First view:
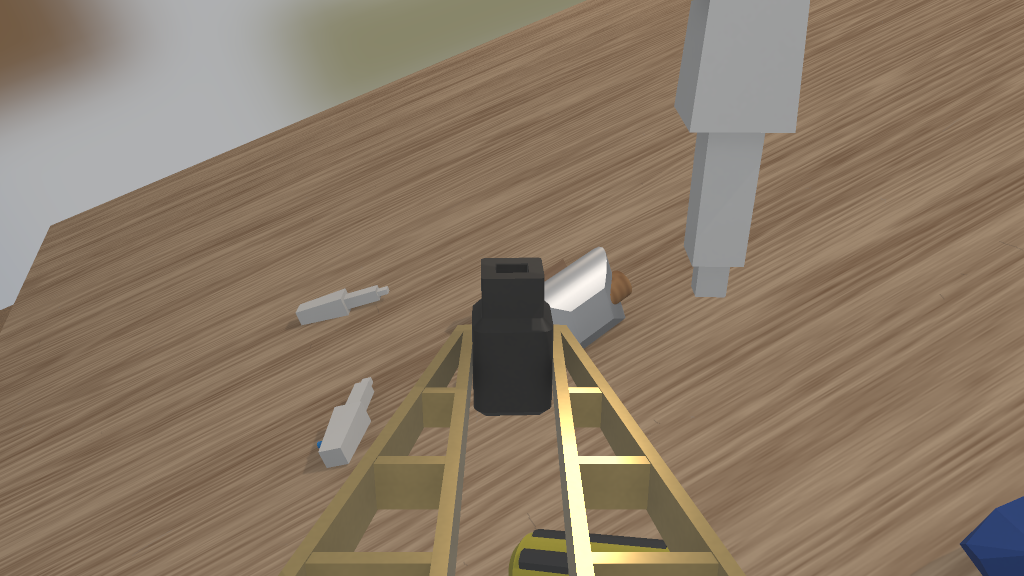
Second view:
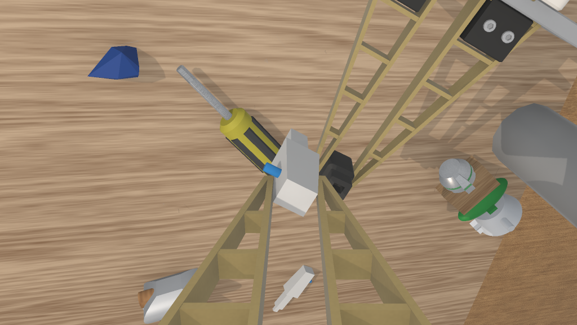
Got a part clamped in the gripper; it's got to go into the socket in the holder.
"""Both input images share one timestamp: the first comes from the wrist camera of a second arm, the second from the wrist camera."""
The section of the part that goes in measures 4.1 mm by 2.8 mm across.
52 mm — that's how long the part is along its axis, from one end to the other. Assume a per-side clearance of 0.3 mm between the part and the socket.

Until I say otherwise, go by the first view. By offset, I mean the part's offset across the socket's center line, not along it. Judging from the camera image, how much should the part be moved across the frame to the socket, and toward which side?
28.1 mm toward the left

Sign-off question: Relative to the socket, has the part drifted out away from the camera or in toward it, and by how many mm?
In toward the camera, 9.9 mm

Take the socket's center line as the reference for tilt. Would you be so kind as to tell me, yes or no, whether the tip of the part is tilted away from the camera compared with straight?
Yes

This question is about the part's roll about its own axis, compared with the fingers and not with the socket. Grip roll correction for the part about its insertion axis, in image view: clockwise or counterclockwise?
counterclockwise

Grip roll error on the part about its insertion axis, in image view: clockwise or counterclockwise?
clockwise
